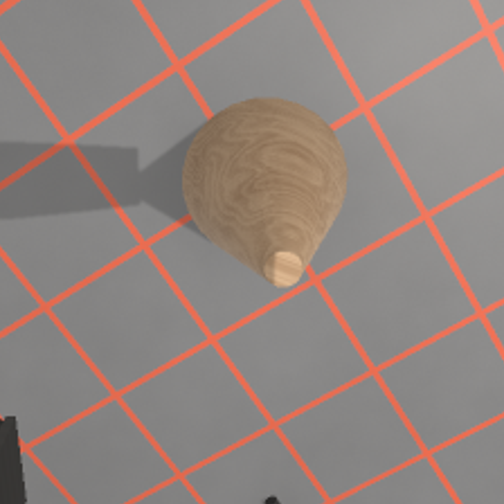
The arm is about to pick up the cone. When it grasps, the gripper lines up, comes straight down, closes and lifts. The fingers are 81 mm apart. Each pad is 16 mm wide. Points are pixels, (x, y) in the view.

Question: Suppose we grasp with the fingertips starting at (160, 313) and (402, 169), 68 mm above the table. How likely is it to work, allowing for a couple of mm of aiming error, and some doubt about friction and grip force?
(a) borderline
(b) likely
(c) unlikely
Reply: b
